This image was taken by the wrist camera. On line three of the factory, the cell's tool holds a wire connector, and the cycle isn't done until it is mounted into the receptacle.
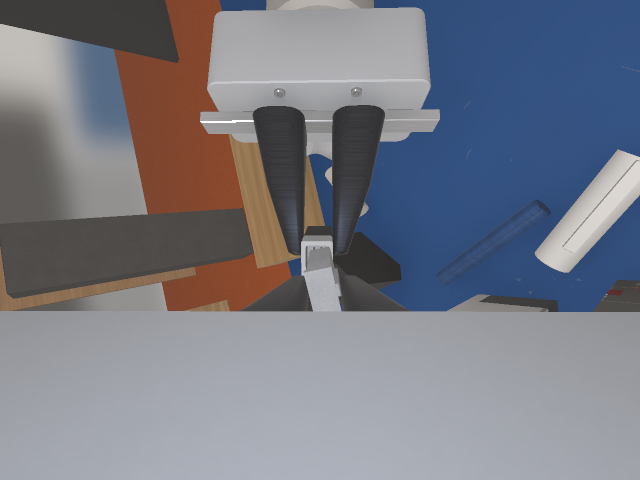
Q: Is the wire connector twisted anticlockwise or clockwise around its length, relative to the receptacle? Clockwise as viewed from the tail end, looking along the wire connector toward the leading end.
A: Anticlockwise
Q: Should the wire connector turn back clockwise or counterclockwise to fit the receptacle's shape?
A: clockwise
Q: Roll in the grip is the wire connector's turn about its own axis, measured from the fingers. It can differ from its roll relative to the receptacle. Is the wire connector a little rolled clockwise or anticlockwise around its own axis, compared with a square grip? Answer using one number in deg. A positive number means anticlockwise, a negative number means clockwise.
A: 12
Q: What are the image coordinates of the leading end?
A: (323, 265)
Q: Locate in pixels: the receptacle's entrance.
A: (316, 264)
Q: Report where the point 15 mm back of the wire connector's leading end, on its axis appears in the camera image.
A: (323, 279)
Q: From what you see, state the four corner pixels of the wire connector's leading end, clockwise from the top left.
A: (308, 250), (329, 246), (337, 280), (317, 284)
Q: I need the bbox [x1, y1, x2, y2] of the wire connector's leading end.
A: [308, 246, 337, 284]
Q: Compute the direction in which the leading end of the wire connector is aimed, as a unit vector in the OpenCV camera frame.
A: [0.01, -0.24, 0.97]
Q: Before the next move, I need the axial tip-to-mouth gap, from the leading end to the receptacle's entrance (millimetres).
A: 2
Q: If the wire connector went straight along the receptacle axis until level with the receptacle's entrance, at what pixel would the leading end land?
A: (323, 264)
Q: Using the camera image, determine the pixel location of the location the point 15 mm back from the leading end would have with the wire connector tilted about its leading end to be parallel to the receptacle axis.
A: (322, 277)
